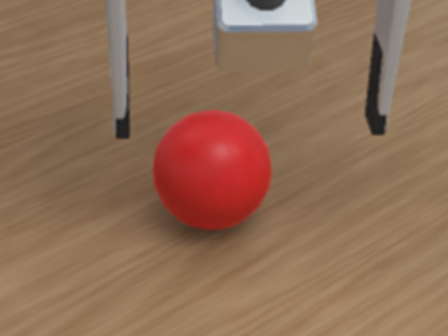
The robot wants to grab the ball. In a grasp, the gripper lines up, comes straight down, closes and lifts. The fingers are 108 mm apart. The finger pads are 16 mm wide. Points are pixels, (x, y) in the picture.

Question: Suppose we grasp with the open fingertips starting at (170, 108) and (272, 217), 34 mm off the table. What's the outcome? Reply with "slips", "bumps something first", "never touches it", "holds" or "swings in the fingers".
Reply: holds
